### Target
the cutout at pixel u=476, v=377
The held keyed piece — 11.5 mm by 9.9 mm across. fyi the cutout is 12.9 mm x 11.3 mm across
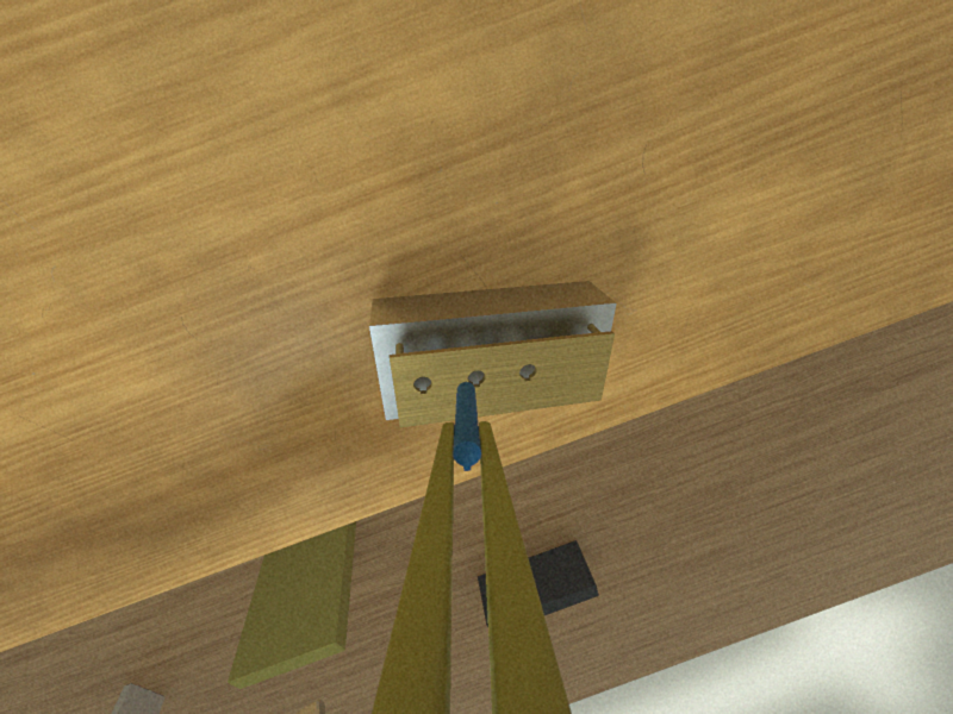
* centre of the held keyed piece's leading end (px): [466, 390]
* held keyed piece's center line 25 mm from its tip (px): [466, 408]
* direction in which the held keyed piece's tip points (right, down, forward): [-0.03, -0.22, 0.97]
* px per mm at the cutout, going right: 1.6
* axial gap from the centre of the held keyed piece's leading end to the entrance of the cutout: 30 mm
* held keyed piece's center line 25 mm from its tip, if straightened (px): [474, 422]
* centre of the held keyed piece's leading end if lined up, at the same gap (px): [486, 408]
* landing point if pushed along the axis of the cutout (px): [457, 360]

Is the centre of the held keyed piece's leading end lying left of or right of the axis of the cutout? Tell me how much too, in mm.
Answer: 8 mm left

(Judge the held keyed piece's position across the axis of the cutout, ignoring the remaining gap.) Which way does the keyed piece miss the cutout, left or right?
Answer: left

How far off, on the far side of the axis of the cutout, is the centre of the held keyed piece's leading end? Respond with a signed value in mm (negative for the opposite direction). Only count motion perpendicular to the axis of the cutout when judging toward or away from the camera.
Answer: -16

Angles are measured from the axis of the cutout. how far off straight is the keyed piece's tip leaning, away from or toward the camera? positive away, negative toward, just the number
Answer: +20.1°

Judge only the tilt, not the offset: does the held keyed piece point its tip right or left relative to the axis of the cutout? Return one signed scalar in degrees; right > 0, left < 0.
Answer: 4.0
